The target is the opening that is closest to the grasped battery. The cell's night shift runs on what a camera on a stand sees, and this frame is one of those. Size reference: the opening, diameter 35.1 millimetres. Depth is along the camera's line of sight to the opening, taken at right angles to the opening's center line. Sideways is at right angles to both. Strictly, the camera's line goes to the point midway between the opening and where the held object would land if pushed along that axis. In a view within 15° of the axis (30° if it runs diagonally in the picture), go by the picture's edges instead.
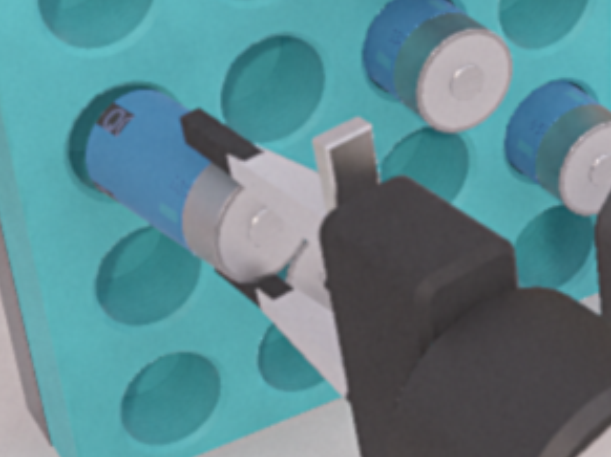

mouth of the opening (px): (127, 142)
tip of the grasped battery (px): (134, 143)
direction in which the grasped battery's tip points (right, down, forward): [-0.62, -0.38, 0.69]
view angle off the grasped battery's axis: 41°
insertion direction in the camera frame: [-0.45, -0.44, 0.78]
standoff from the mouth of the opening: 6 mm
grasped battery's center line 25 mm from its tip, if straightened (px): (168, 181)
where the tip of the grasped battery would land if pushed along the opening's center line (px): (125, 134)
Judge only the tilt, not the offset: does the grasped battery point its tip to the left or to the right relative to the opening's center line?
left
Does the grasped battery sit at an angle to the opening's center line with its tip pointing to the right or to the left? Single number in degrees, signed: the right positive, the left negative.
-10
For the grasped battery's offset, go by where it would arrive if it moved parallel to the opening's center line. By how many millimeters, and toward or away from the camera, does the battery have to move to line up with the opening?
3 mm away from the camera.
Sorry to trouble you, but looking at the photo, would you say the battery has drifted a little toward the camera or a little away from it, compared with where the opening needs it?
toward
